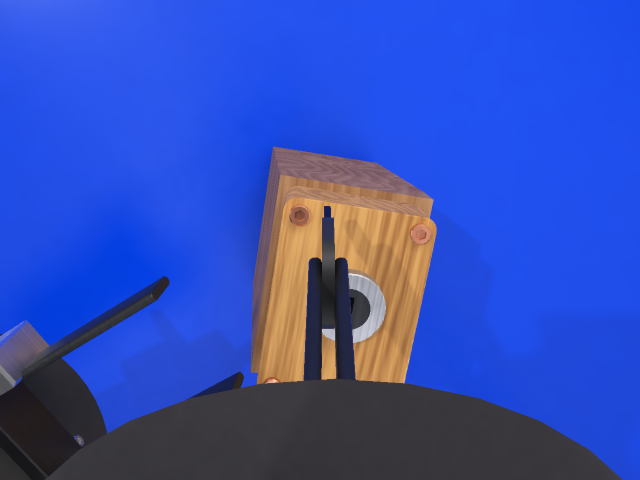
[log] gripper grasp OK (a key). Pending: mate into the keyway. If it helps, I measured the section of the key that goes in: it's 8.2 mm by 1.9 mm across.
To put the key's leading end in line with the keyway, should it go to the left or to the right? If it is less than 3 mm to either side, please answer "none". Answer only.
none
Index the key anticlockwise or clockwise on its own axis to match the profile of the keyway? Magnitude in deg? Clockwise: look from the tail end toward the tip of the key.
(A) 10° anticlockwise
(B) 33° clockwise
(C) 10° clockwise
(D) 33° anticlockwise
C
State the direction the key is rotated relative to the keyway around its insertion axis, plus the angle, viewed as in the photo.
counterclockwise, 10°
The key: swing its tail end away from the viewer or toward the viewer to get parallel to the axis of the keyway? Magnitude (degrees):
toward, 14°
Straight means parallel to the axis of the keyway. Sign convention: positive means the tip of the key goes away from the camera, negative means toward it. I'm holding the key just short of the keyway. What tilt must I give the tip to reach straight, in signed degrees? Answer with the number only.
14
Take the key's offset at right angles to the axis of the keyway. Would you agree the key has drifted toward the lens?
Yes
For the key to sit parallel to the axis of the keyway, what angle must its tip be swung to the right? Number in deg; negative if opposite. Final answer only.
-5
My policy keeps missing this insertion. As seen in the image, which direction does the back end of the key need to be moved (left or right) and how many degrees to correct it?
Right, 5 degrees
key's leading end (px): [327, 213]
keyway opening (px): [348, 309]
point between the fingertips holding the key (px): [328, 281]
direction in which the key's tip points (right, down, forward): [0.00, -0.48, 0.88]
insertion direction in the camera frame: [-0.04, -0.23, 0.97]
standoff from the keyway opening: 11.0 mm
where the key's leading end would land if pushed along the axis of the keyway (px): [325, 207]
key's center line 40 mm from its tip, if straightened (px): [334, 246]
